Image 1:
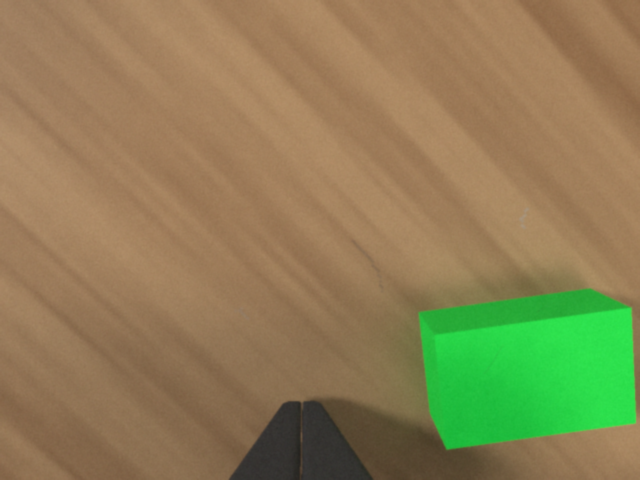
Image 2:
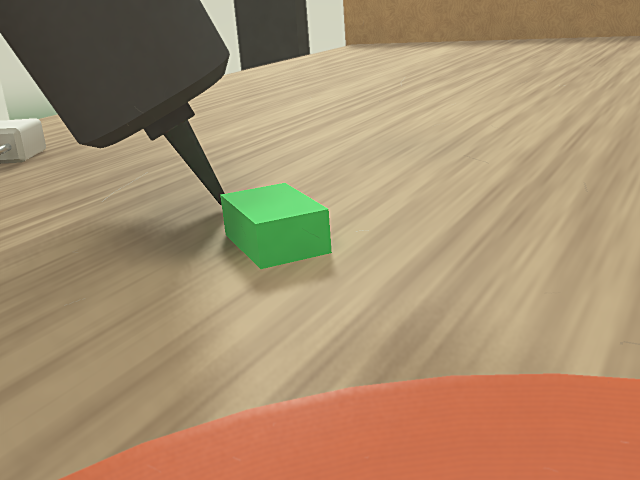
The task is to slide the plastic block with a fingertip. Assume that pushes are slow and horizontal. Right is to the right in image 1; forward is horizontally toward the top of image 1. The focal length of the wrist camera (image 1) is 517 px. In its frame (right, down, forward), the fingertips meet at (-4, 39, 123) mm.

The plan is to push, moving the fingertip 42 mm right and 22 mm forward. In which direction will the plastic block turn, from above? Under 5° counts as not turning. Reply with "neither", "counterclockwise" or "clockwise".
clockwise

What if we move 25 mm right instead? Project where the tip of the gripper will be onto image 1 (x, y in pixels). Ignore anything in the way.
(407, 404)
